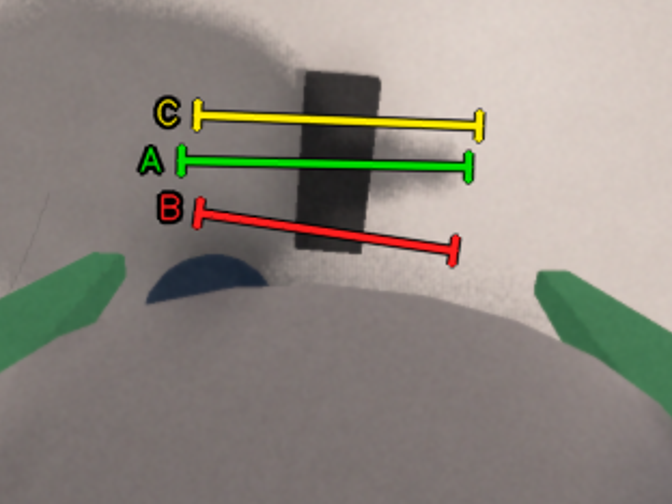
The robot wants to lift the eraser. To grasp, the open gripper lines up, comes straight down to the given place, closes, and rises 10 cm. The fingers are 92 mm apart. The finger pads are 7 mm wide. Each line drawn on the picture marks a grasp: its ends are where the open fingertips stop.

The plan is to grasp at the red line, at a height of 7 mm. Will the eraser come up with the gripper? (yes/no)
yes
